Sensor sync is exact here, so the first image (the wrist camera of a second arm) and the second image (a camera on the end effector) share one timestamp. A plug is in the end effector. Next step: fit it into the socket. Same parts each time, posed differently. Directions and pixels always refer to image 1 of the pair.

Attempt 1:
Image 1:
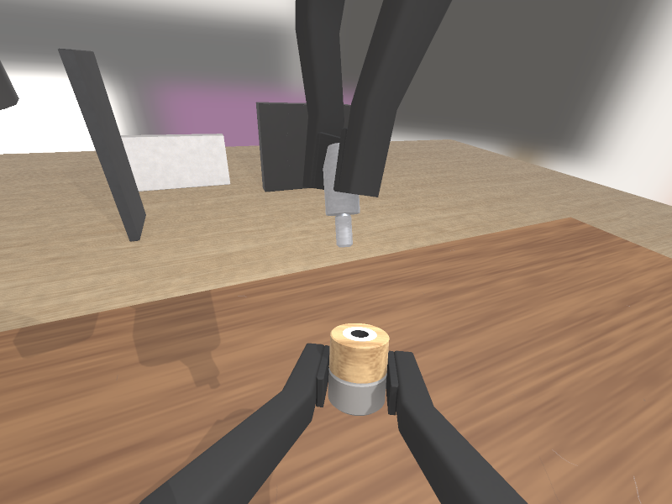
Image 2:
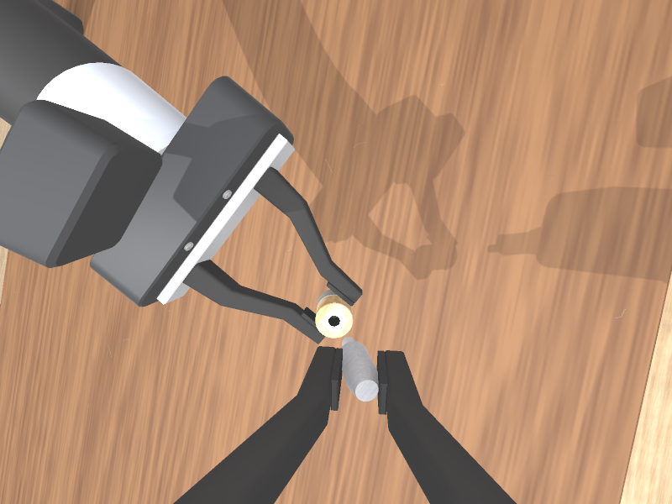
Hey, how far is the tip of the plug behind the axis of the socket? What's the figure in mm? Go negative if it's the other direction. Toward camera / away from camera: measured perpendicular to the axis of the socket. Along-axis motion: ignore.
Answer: +1.9

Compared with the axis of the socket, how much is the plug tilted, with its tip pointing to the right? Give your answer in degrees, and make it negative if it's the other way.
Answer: +6

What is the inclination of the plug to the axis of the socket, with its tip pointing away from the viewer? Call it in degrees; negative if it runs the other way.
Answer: -4
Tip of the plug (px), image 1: (344, 246)
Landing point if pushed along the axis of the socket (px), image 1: (340, 330)
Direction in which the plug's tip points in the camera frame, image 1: [0.06, 1.00, 0.05]
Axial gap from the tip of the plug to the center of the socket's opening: 29.5 mm

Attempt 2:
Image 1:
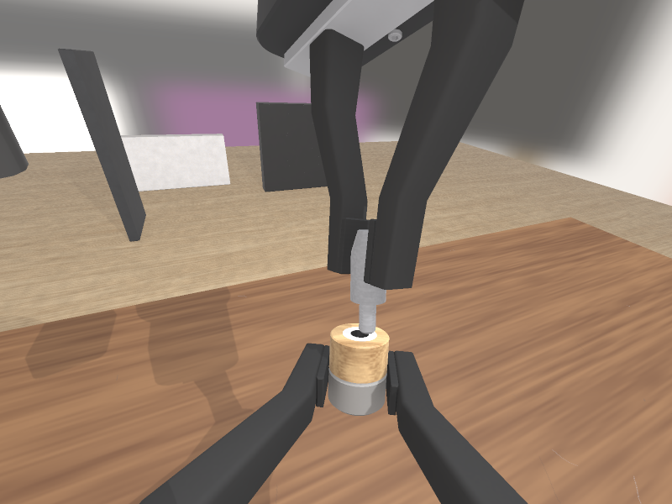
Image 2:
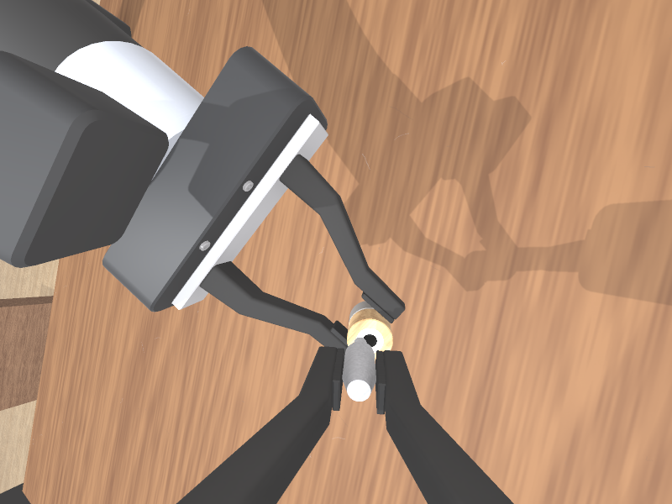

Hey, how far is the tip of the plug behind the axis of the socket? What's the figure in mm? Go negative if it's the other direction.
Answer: -3.3

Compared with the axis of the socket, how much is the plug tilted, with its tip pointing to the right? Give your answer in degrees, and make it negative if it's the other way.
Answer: +2

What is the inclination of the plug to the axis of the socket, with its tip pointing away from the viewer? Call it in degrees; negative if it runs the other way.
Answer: +1
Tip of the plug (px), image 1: (367, 331)
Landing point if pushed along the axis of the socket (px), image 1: (366, 338)
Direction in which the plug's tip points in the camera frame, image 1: [-0.01, 0.99, 0.15]
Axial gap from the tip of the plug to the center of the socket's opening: 2.4 mm

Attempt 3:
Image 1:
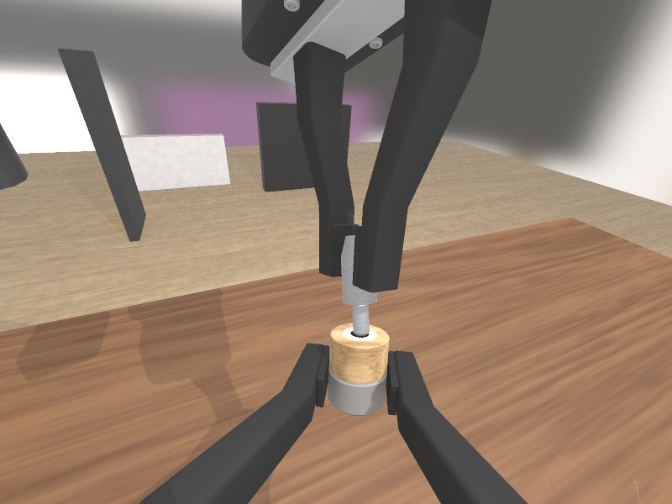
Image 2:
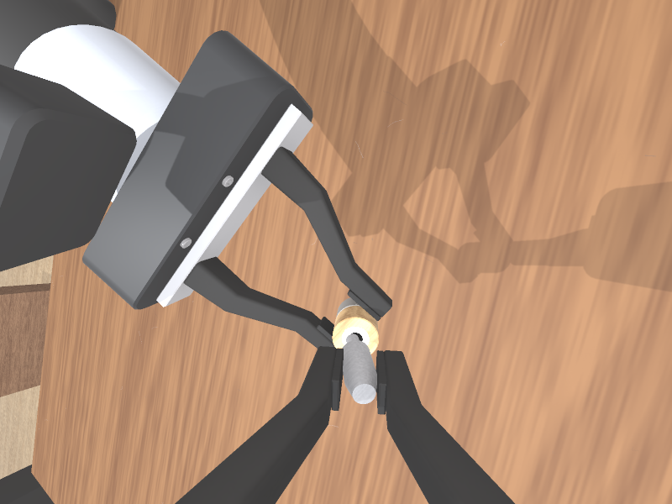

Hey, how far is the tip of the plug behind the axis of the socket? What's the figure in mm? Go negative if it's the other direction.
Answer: -1.3

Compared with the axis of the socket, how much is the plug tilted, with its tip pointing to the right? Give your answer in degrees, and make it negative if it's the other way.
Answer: +6

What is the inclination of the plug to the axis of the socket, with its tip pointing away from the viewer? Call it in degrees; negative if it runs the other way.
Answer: -7
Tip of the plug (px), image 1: (361, 334)
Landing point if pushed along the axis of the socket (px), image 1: (361, 335)
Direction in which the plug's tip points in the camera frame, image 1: [0.05, 1.00, 0.00]
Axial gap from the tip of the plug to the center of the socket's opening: 0.5 mm

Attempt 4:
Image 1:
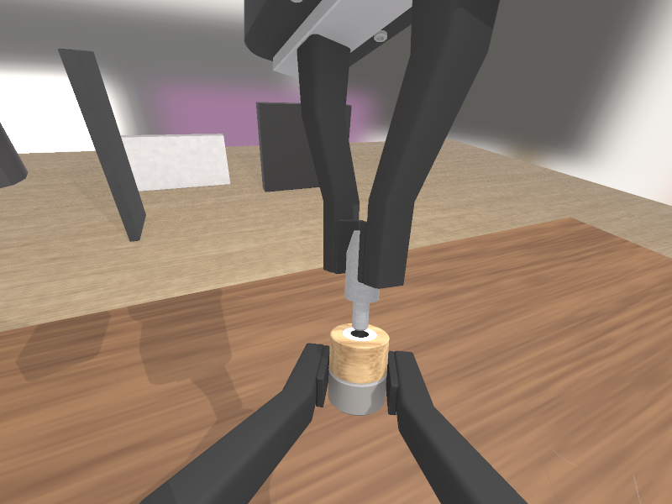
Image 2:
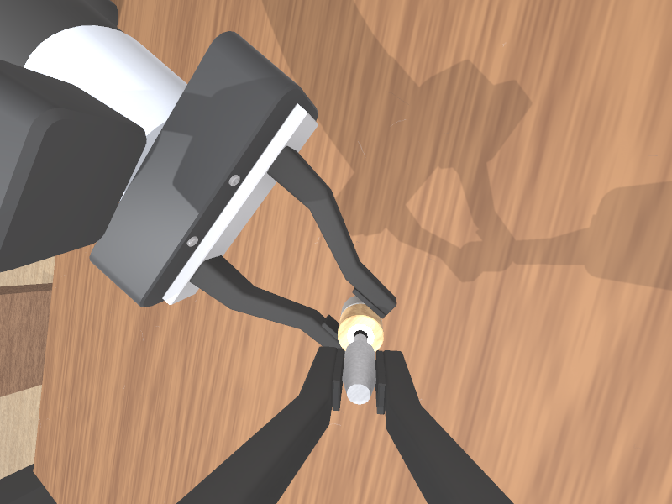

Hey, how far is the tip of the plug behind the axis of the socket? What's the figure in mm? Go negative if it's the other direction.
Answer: 0.0

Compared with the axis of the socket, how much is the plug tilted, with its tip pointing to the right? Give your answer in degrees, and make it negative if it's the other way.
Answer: 0

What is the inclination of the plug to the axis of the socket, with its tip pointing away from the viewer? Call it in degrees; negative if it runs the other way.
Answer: 0
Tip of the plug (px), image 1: (359, 328)
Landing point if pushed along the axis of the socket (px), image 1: (359, 333)
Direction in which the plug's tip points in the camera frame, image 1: [-0.04, 0.99, 0.13]
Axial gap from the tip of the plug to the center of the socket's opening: 1.8 mm
